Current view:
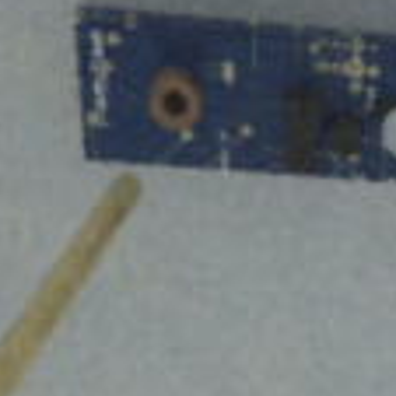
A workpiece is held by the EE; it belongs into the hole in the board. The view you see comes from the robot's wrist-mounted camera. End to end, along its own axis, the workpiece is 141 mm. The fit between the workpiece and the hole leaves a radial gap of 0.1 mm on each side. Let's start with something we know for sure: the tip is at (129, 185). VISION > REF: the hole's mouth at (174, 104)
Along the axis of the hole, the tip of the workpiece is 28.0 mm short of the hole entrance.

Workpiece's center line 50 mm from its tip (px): (13, 358)
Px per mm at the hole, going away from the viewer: 7.7
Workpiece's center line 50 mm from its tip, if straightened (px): (96, 365)
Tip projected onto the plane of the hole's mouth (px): (141, 116)
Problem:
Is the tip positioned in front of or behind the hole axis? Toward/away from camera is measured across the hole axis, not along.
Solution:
Behind
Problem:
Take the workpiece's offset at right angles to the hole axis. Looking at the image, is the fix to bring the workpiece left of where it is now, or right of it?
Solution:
The fix is to bring it right.
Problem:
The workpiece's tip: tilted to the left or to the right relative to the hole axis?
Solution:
Right
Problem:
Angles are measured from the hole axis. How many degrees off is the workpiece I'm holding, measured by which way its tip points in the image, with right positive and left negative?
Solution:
8°
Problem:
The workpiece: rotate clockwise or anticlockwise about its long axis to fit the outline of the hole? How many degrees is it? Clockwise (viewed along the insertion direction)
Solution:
Can't tell exactly from this view: probably between 9° clockwise and 21° anticlockwise. I'd look again from closer, or from another side.
